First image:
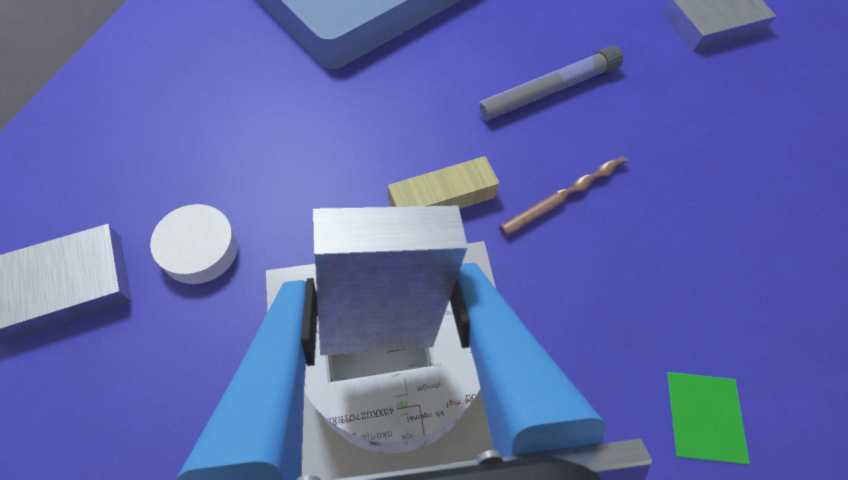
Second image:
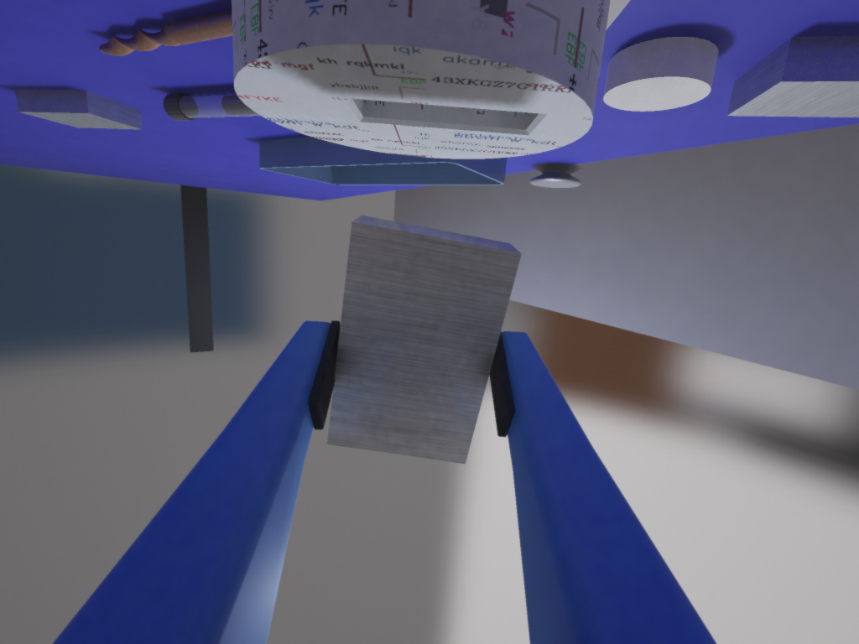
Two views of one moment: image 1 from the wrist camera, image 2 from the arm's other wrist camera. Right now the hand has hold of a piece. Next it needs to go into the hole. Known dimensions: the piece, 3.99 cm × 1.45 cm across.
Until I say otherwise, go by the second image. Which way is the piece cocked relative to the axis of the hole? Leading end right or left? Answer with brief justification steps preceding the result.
Leading end at [437, 233]
50 mm back along its center line: [405, 403]
If it were straight, that would be at [423, 419]
The difference has a component of 19.8 px left
At about 3.53 px/mm, that's 19.8 / 3.53 = 5.6 mm
Its back end leans asin(5.6 / 50) = 6° that way, so its leading end points right
=> Right
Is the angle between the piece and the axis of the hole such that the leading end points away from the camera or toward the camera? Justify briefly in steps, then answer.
Leading end at [437, 233]
50 mm back along its center line: [405, 403]
If it were straight, that would be at [423, 419]
The difference has a component of 11.2 px away from the camera
At about 1.54 px/mm, that's 11.2 / 1.54 = 7.3 mm
Its back end leans asin(7.3 / 50) = 8° that way, so its leading end points toward the camera
=> Toward
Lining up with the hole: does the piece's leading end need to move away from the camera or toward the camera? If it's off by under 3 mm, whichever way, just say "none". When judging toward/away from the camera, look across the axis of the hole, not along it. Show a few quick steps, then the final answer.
The second image: leading end at [437, 233], hole at [444, 118]
The first image: leading end at [376, 332], hole at [379, 354]
Let g be the gap along the axis, d the offset away from the second image's camera, and s the offset to the right in the second image
s ≈ 0.3 mm
In the second image it looks 25.4 mm out along the axis: 0.96 g + 0.26 d = 25.4
In the first image it looks 7.7 mm out along the axis: 0.26 g + 0.97 d - 0.02 s = 7.7
Solving: g = 26.2 mm, d = 0.9 mm
=> none
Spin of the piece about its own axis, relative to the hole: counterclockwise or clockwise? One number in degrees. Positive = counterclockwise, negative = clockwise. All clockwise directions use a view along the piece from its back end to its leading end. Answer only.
-3
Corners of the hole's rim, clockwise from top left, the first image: [326, 343], [425, 328], [432, 365], [329, 381]
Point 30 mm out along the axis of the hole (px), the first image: [376, 332]
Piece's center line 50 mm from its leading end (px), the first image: [386, 254]
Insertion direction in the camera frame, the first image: [-0.05, 0.45, 0.89]
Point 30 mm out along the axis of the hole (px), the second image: [435, 249]
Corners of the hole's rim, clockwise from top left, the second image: [349, 99], [541, 115], [525, 134], [363, 121]
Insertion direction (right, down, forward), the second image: [0.08, -0.97, -0.21]
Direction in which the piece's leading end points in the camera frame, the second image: [0.19, -0.92, -0.35]
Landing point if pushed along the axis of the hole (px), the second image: [446, 119]
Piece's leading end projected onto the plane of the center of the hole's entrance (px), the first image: [378, 351]
